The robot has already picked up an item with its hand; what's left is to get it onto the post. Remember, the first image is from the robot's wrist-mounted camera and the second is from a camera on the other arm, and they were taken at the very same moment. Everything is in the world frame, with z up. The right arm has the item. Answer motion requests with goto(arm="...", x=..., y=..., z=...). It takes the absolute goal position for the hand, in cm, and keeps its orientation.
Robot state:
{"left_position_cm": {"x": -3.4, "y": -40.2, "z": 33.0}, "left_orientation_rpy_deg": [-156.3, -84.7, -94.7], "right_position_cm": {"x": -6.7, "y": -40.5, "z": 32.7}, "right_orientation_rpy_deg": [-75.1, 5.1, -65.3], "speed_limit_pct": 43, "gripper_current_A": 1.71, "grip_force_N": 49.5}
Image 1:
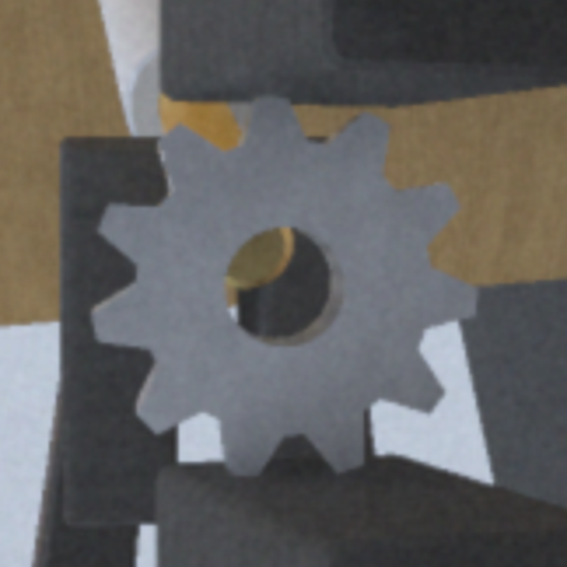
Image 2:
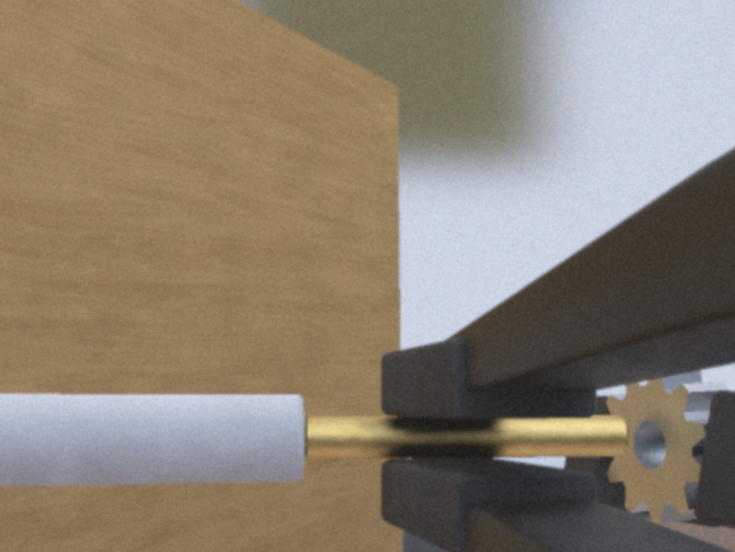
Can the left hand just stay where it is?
goto(arm="left", x=-3.4, y=-40.2, z=33.0)
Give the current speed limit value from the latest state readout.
43%
